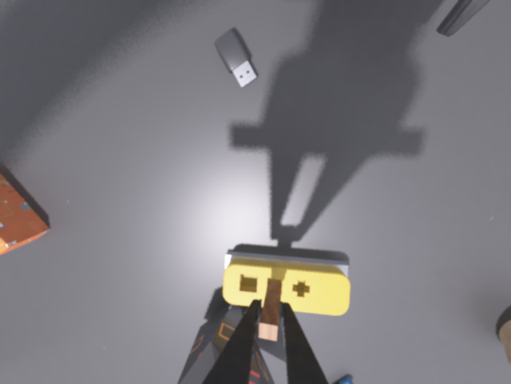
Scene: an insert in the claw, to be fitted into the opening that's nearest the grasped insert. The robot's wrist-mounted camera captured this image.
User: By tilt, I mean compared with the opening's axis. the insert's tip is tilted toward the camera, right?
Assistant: yes

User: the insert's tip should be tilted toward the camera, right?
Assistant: no

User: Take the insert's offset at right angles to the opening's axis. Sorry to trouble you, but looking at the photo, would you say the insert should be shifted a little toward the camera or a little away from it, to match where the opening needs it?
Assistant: away

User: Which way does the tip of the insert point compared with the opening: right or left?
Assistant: Right
